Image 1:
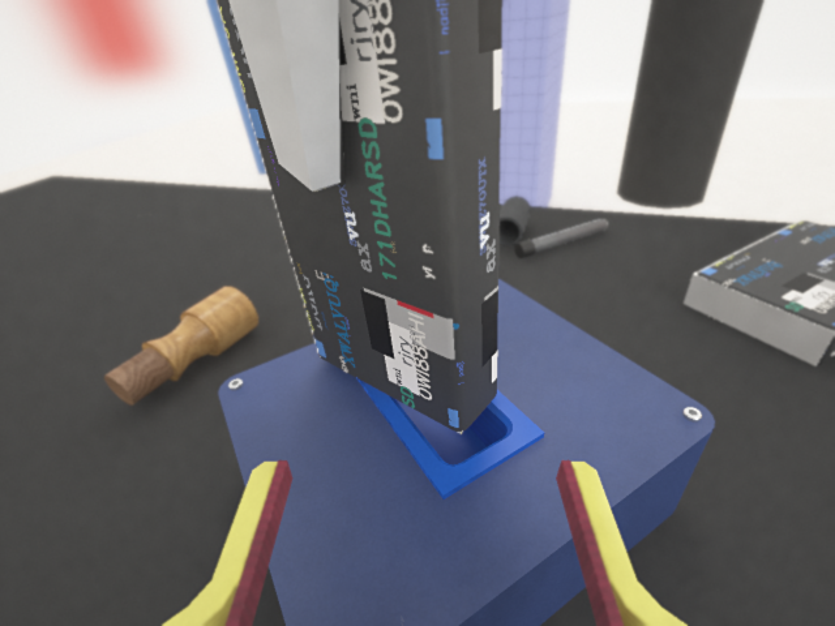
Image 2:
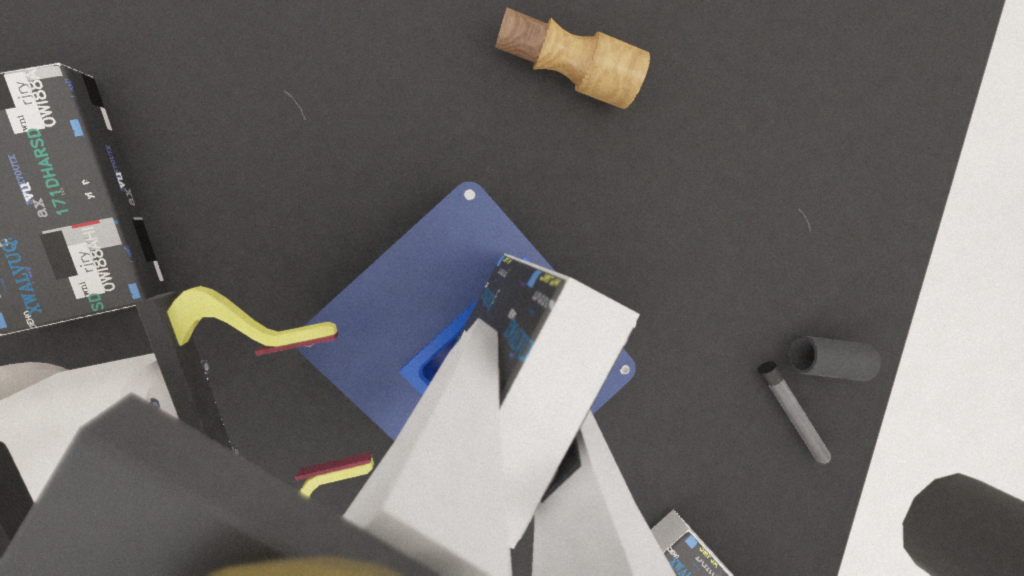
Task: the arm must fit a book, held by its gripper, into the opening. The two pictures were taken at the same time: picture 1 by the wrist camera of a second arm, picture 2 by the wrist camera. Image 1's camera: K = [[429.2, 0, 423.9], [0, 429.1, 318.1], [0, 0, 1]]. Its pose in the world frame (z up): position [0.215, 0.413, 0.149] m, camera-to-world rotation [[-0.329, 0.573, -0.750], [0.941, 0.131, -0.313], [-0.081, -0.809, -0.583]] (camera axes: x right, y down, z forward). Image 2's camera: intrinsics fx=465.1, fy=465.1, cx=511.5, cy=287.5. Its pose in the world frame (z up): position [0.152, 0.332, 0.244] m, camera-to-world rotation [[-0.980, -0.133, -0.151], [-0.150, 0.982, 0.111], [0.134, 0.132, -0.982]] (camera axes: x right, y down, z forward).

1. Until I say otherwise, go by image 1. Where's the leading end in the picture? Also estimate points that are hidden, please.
[401, 374]
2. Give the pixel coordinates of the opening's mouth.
[422, 380]
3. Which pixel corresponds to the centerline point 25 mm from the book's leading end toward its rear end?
[390, 304]
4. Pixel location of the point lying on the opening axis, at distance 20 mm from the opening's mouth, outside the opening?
[416, 326]
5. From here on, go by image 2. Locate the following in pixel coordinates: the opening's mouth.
[487, 340]
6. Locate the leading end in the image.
[490, 325]
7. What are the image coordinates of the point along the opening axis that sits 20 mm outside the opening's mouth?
[492, 354]
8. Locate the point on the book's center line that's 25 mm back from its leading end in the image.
[497, 340]
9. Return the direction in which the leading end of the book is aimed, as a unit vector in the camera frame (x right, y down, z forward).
[-0.15, -0.12, 0.98]
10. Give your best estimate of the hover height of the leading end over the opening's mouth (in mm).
0.7
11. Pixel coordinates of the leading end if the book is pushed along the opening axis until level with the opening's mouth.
[490, 325]
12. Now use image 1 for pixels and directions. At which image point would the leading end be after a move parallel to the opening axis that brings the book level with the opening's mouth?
[401, 376]
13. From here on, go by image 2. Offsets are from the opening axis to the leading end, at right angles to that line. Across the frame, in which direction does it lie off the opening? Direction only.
right
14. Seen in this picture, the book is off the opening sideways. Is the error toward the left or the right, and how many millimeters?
Toward the right, 1.0 mm
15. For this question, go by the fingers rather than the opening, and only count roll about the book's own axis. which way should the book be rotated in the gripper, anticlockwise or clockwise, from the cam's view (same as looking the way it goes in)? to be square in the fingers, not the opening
clockwise
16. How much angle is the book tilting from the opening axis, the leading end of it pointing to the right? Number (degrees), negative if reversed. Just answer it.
-1
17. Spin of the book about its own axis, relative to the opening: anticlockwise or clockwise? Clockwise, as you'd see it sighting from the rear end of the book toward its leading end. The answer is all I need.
anticlockwise
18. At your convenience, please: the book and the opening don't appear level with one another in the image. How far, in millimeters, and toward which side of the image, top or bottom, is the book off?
Toward the top, 6.5 mm
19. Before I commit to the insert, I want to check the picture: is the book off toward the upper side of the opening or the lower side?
It's off toward the upper side in the picture.
